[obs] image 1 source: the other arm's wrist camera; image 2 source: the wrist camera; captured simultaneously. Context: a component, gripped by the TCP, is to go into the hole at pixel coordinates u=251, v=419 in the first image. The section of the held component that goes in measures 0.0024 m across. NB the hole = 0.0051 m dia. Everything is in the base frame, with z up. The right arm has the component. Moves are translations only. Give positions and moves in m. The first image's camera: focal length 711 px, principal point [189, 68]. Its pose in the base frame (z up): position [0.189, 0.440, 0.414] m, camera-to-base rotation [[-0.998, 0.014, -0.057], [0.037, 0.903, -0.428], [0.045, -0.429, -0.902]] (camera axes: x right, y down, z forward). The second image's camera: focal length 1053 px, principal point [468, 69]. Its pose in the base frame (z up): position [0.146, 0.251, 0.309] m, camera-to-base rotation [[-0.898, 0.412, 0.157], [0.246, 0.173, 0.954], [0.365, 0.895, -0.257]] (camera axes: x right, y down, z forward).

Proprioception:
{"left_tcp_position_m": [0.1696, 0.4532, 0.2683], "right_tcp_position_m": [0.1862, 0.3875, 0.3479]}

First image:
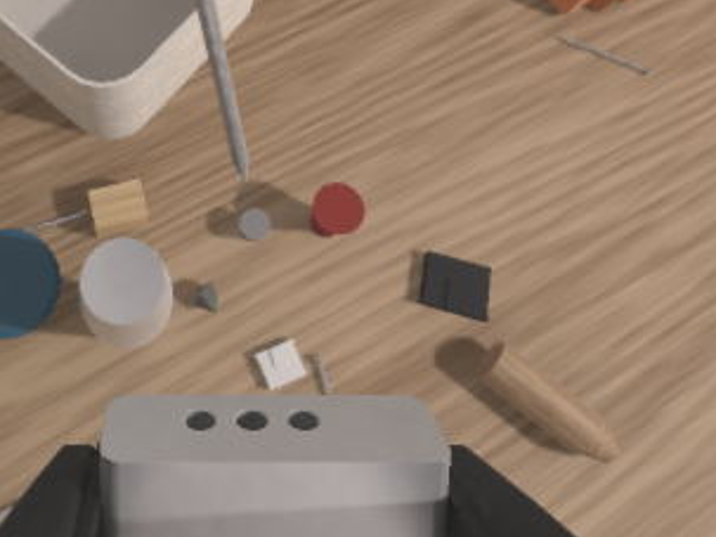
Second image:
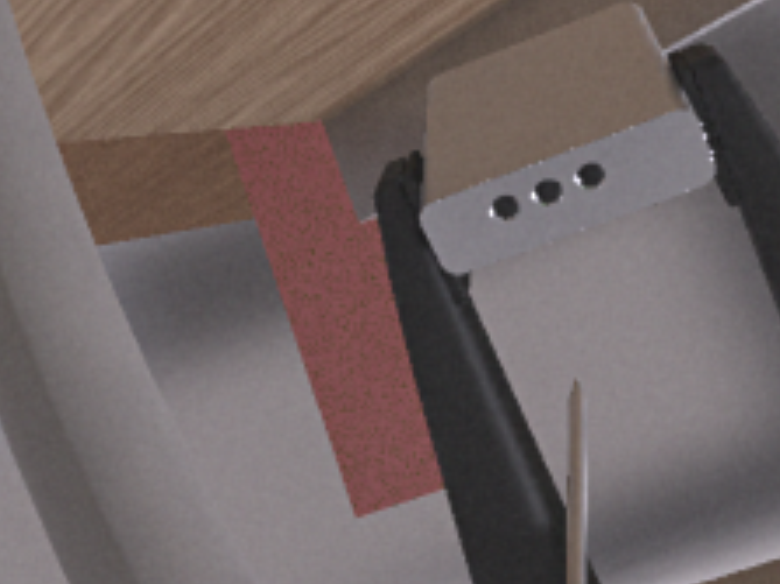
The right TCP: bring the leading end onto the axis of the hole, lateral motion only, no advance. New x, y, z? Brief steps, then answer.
Now at [0.1862, 0.3875, 0.3479]
Move by [-0.0027, -0.0045, -0.0065]
x: 0.1862 - 0.0027 = 0.1835
y: 0.3875 - 0.0045 = 0.3830
z: 0.3479 - 0.0065 = 0.3414
=> [0.1835, 0.3830, 0.3414]
